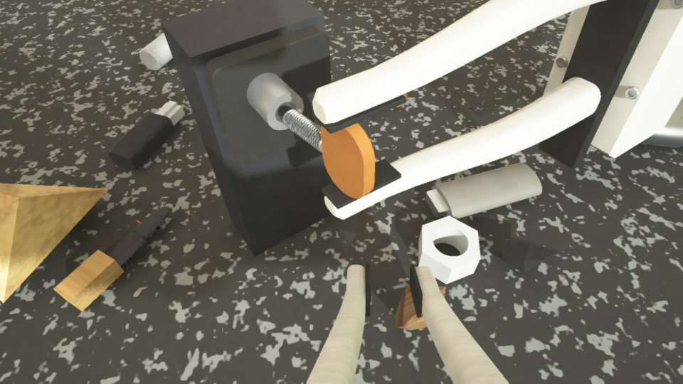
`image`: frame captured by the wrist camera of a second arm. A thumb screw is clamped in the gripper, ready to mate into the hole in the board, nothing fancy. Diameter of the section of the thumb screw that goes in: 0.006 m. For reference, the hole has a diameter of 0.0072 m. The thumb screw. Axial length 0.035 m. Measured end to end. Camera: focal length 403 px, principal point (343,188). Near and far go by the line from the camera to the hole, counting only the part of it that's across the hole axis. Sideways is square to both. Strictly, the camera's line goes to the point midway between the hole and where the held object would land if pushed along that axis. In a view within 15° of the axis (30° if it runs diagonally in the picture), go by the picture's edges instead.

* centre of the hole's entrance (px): (285,112)
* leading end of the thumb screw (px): (290,117)
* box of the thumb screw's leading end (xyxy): [282, 109, 297, 126]
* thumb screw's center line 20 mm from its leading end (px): (332,148)
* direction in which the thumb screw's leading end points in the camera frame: [-0.66, -0.52, 0.54]
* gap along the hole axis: 1.0 mm
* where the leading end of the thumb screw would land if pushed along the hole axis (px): (288,115)
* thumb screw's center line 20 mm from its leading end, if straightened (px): (326,154)
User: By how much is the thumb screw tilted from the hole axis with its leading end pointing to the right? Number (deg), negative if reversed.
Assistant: -7.2
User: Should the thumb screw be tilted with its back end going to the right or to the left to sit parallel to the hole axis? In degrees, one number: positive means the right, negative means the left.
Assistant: -7.2
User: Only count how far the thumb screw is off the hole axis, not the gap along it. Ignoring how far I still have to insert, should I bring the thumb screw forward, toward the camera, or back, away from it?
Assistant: I should bring it forward.
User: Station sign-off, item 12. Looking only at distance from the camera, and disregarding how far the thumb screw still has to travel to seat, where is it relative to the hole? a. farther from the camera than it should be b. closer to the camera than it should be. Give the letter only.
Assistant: a
